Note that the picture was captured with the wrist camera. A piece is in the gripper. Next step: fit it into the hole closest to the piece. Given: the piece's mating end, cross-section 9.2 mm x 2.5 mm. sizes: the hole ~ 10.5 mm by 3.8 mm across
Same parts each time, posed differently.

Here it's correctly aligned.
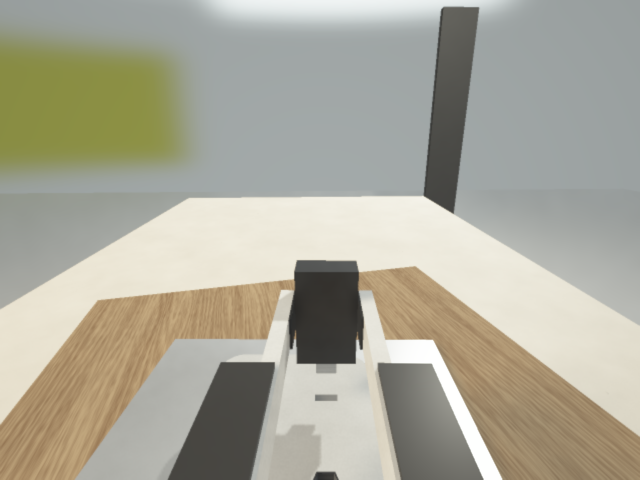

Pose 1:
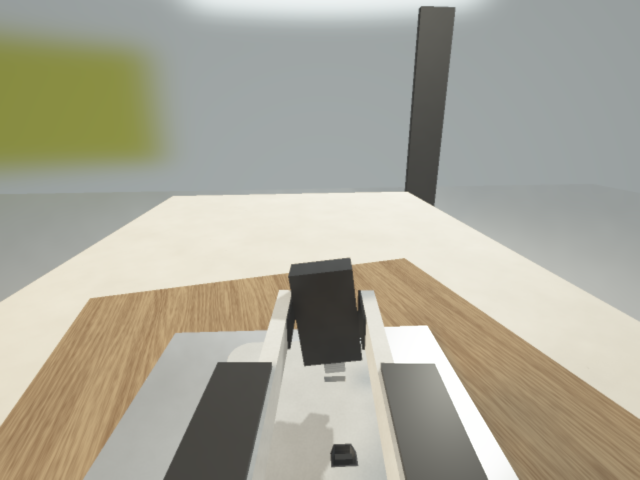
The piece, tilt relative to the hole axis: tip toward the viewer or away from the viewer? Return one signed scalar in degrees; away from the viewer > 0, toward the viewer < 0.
0
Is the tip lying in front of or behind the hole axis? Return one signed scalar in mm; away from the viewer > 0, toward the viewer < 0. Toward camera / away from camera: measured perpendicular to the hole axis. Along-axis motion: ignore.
-9
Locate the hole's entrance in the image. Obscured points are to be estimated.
[335, 378]

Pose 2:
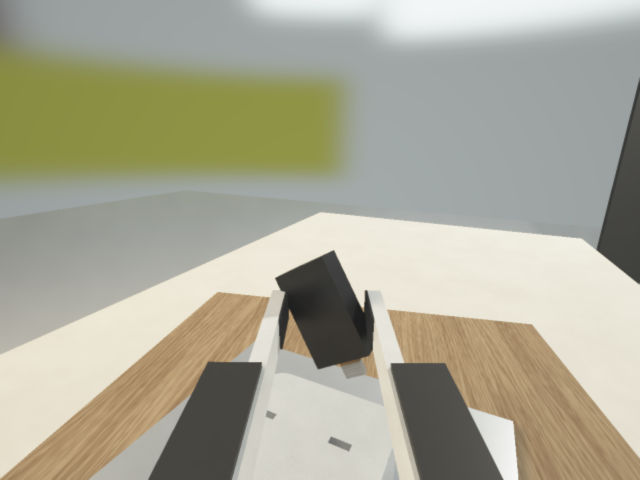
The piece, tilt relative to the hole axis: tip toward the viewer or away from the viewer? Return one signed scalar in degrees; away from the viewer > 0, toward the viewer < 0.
-14
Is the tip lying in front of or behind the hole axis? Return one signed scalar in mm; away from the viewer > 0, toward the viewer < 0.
-1
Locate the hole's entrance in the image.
[339, 443]

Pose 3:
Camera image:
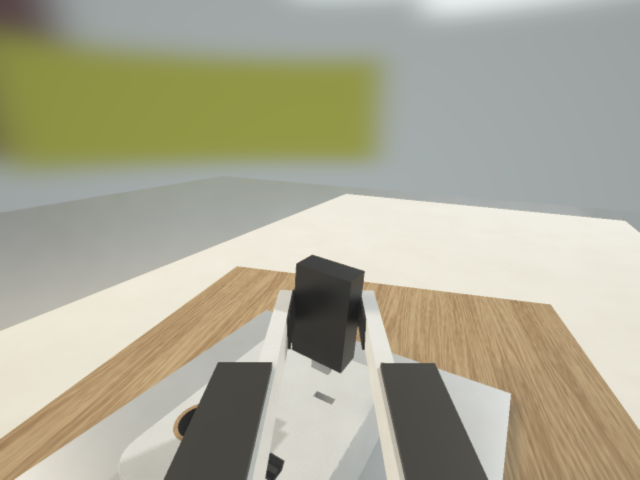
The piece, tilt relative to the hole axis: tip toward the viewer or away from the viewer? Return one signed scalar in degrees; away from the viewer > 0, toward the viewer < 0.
2
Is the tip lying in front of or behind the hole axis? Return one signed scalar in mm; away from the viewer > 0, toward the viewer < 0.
-2
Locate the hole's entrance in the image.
[324, 397]

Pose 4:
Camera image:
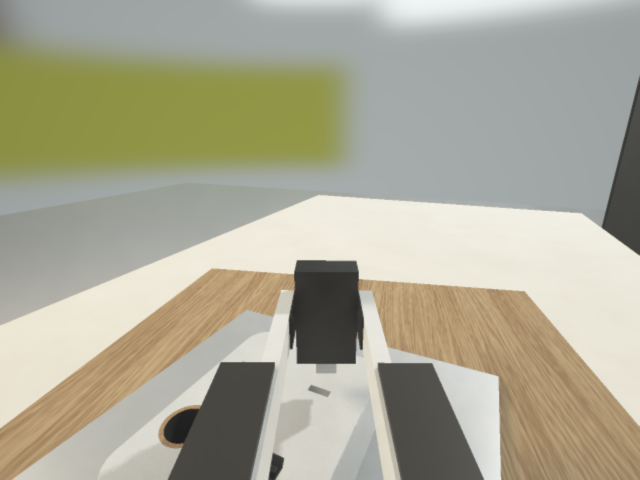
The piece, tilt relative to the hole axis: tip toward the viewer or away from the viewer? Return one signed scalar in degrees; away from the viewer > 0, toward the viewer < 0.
1
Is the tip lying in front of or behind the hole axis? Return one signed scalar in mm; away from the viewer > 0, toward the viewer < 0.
1
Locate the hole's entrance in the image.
[319, 390]
